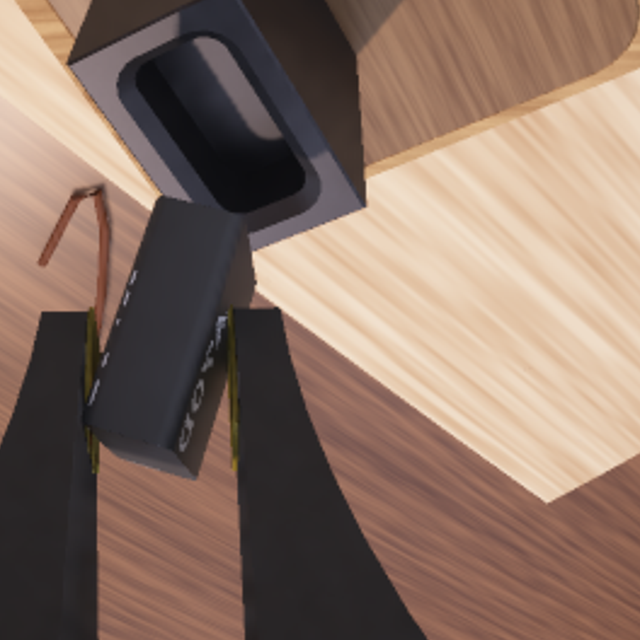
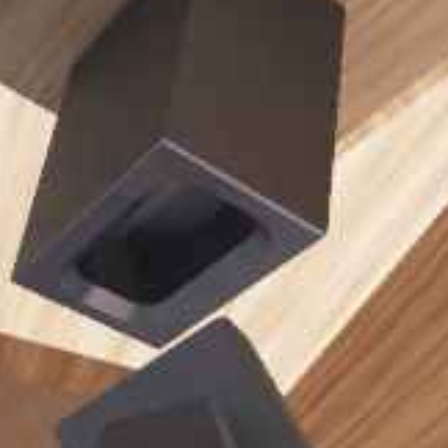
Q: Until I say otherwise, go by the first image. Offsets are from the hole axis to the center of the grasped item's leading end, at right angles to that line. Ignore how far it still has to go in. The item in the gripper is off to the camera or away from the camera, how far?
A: Away from the camera, 2.2 mm.
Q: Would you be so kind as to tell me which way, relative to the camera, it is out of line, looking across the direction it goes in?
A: Away from the camera
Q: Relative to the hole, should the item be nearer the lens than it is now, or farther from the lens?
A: Nearer
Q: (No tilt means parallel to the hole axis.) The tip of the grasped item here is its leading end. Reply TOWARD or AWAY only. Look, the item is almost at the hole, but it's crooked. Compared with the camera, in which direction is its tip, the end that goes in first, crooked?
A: TOWARD
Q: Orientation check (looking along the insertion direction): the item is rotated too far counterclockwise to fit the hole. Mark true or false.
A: False
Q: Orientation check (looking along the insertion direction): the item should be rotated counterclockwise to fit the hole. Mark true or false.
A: True
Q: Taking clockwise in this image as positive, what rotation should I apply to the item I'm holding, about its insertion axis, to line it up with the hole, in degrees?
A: -31°
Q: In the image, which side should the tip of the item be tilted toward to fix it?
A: Left
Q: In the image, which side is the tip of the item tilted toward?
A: Right
